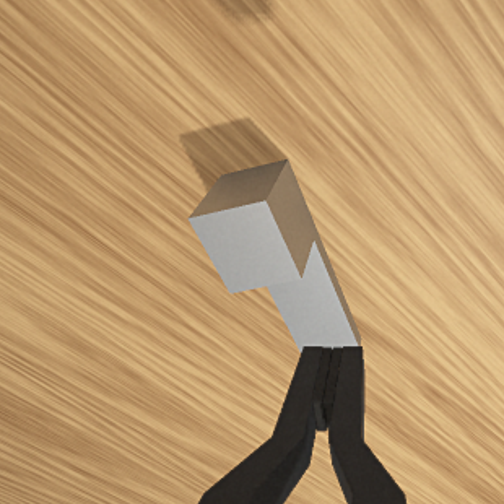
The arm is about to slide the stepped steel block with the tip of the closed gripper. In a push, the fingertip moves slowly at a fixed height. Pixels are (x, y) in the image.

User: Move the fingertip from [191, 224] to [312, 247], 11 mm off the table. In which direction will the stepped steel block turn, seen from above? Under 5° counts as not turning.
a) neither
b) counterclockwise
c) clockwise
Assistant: c
